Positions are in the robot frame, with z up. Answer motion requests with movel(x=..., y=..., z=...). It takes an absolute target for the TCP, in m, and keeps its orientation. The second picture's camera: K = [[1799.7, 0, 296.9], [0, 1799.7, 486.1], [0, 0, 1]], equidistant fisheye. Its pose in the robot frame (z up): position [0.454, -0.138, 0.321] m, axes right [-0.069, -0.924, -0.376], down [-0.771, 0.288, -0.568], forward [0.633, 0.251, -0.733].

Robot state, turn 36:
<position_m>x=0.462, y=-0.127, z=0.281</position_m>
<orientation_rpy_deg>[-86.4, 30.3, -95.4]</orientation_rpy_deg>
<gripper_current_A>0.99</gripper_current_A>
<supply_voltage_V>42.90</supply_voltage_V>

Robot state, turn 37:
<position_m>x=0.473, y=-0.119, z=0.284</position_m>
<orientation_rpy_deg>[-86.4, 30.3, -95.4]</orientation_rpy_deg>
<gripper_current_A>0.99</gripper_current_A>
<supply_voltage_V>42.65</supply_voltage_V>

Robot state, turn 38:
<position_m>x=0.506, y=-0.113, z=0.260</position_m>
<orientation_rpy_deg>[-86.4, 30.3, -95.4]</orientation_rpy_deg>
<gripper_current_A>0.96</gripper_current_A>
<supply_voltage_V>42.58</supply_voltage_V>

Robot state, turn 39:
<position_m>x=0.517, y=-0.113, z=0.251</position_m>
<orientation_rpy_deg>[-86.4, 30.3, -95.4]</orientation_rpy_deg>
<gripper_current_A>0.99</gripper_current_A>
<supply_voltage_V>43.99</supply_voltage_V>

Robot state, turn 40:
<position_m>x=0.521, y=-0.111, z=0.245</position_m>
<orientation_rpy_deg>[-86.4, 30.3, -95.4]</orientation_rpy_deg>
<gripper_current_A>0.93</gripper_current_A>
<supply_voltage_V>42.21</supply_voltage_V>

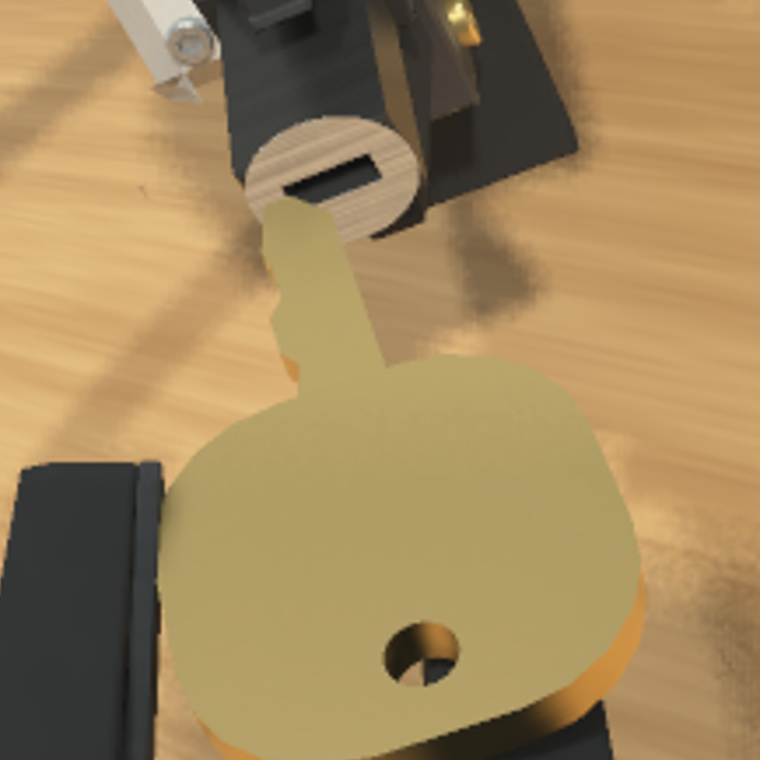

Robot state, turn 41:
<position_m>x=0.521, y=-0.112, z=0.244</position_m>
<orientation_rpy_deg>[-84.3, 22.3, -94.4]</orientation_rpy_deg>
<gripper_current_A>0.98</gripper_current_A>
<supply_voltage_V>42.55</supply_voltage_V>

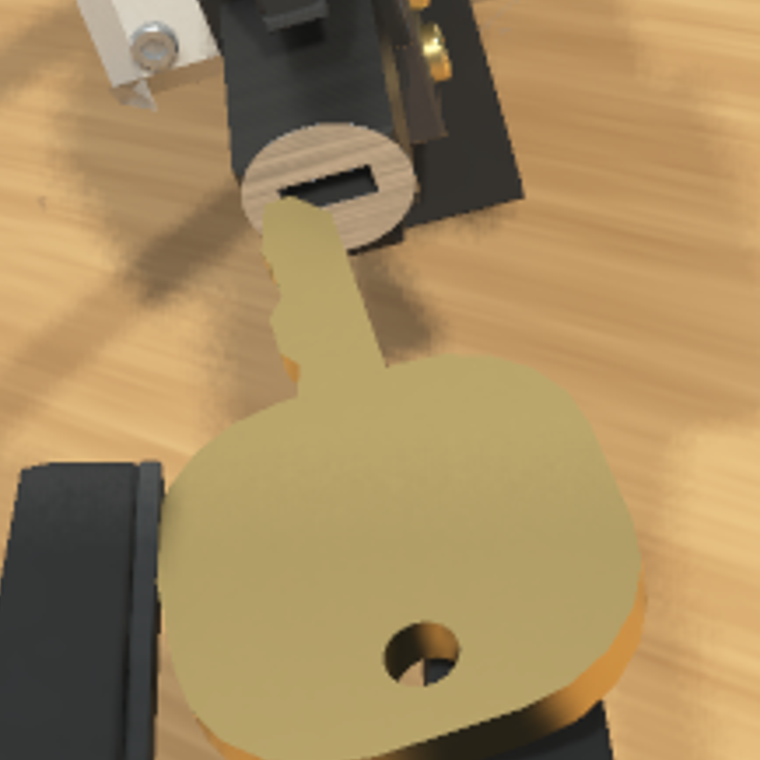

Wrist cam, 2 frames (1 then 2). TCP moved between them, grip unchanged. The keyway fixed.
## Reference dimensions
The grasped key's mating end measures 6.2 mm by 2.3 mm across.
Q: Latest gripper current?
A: 0.98 A

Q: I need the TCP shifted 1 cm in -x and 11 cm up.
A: movel(x=0.511, y=-0.112, z=0.354)
